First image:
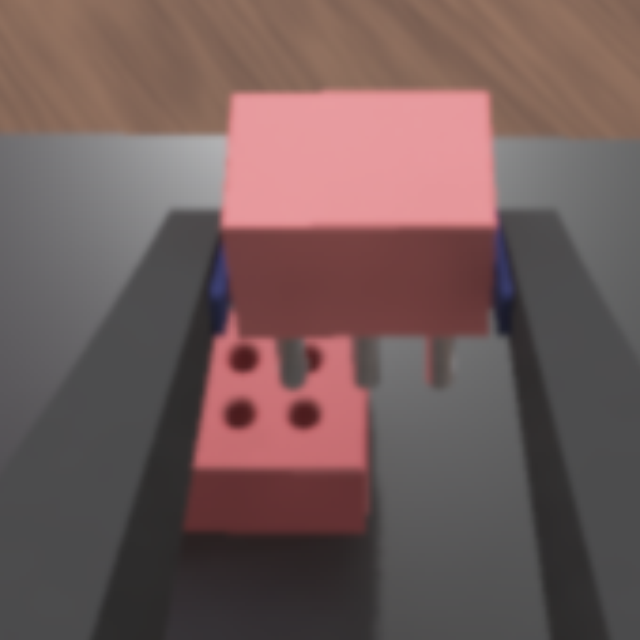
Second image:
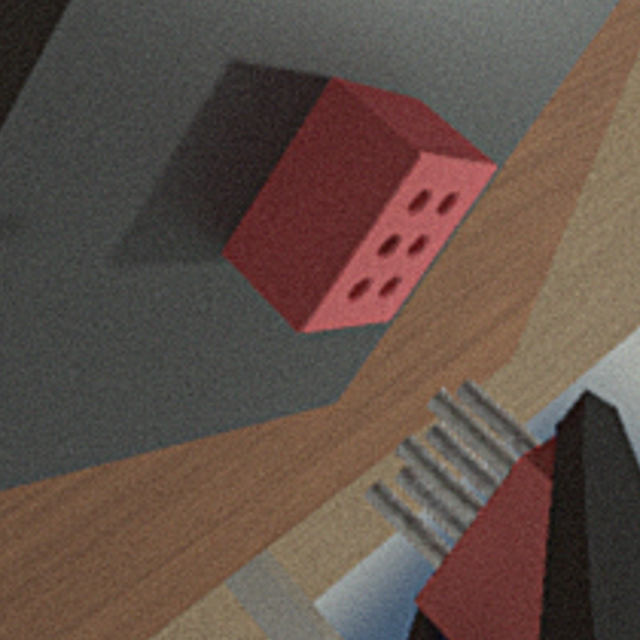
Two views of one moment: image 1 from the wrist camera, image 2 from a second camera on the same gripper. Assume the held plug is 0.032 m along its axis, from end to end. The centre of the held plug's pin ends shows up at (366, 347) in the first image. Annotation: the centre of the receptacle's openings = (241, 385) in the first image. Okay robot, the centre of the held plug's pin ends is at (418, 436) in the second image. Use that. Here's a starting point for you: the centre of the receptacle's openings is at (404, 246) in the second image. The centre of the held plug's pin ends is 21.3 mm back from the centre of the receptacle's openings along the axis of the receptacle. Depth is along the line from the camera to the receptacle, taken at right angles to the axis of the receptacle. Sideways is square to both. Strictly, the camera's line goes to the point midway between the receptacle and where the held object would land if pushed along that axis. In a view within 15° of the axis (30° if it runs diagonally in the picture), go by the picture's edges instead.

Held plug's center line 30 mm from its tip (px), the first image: (359, 170)
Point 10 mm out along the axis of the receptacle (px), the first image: (235, 343)
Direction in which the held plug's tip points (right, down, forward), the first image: [0.02, 0.61, 0.80]
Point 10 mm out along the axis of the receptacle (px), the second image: (451, 290)
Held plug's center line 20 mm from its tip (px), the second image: (527, 540)
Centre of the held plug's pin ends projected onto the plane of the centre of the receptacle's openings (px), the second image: (317, 333)
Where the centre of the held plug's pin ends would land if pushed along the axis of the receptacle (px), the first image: (367, 438)

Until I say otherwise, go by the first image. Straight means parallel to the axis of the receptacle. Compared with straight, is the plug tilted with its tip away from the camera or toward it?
It's tilted with its tip toward the camera.

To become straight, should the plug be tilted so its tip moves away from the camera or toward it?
It should be tilted so its tip moves away from the camera.

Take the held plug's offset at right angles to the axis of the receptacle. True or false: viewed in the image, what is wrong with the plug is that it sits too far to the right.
True

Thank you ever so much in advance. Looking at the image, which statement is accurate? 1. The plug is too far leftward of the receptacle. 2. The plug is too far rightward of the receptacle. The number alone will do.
2

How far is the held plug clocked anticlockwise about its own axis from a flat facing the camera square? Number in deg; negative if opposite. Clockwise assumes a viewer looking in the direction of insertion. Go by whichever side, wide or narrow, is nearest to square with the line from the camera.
-2

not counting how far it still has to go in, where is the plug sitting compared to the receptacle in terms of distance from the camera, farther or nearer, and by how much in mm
nearer, 8.9 mm

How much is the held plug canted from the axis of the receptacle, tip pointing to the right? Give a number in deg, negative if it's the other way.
1

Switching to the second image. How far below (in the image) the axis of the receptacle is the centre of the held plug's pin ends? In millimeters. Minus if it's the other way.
17.5

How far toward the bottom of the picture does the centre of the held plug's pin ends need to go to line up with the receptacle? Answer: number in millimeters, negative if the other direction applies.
-17.5

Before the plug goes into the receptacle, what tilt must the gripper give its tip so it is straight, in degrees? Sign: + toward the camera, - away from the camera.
-2°
